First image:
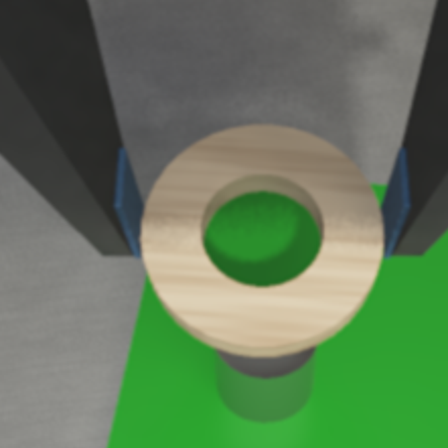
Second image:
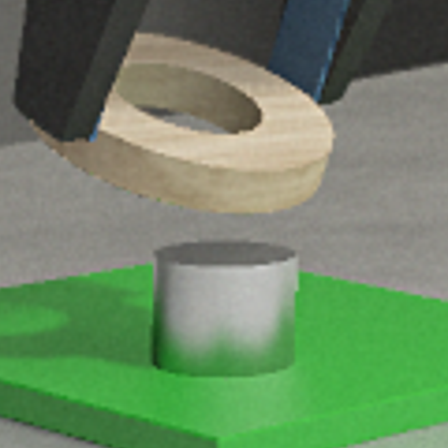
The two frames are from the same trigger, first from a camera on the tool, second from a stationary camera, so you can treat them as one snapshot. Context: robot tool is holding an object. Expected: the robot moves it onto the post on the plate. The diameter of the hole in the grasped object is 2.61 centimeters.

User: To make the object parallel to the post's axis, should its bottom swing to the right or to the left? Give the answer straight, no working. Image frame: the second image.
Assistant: right
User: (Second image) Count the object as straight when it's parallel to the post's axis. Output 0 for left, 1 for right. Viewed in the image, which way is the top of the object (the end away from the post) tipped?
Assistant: 1
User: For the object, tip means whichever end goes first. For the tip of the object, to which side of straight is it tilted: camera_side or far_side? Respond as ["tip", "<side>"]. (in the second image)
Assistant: ["tip", "far_side"]
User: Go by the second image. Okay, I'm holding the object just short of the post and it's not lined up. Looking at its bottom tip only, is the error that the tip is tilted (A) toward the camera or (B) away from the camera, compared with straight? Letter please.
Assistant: B
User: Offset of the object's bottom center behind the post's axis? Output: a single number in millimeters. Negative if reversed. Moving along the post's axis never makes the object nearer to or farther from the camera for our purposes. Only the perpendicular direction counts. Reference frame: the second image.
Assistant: 7.3
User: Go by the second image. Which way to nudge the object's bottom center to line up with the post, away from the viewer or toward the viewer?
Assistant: toward
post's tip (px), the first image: (265, 334)
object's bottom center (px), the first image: (262, 244)
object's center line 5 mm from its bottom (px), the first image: (262, 235)
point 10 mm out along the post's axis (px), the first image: (266, 306)
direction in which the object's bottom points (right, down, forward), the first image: [0.00, 0.39, 0.92]
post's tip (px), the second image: (225, 253)
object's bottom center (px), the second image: (174, 141)
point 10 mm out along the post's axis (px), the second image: (226, 193)
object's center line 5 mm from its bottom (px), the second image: (182, 114)
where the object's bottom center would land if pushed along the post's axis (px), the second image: (172, 245)
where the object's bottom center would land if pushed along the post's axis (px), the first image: (261, 296)
